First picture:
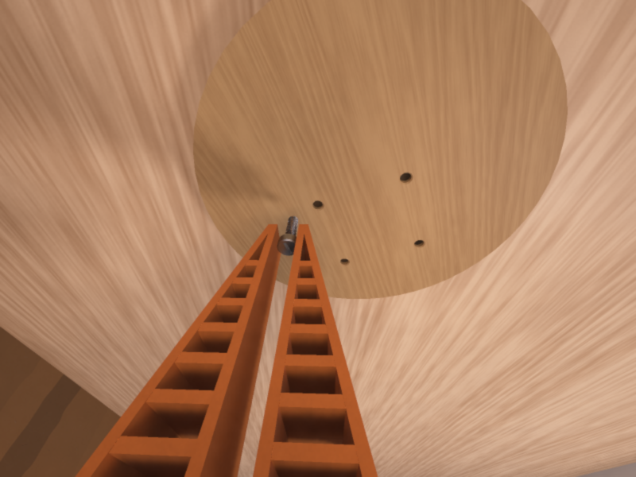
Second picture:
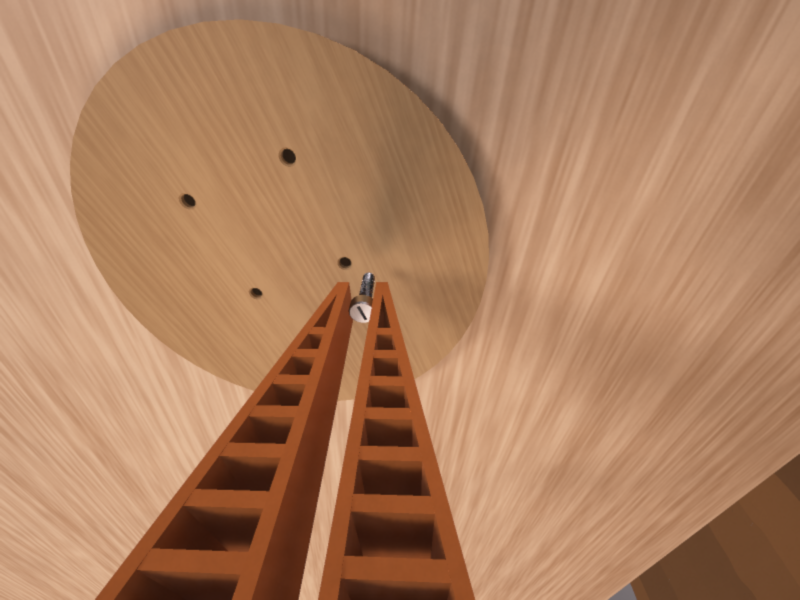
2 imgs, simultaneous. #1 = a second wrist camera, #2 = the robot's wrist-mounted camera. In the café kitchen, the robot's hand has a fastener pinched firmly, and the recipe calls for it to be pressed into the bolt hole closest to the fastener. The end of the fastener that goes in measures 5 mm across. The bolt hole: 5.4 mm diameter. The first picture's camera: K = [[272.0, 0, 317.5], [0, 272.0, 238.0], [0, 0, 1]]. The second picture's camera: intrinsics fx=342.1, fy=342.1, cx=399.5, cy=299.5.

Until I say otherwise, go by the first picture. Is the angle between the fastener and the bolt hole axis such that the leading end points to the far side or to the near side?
far side

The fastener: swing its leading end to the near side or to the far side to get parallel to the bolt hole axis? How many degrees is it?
near side, 3°

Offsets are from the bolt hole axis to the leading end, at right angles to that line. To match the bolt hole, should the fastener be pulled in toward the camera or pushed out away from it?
Pulled in

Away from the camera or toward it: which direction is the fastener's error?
Away from the camera.

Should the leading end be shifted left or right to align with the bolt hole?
right

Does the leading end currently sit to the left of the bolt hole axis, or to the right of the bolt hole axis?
left

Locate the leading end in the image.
[293, 219]

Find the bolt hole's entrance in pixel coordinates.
[317, 205]

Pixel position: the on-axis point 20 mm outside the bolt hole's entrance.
[316, 230]

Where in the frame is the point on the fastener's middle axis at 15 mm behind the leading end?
[289, 238]

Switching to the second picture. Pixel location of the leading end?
[369, 277]

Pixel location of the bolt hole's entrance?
[345, 263]

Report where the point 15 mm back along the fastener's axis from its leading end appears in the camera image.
[364, 301]

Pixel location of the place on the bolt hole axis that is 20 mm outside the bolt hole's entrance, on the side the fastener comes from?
[335, 289]

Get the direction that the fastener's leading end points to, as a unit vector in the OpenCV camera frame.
[0.04, -0.62, 0.79]

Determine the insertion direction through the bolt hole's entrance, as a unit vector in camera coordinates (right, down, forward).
[0.04, -0.57, 0.82]

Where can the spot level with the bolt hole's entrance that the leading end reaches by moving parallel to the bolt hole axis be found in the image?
[372, 262]

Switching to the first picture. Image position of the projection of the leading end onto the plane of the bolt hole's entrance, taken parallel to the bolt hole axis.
[295, 206]
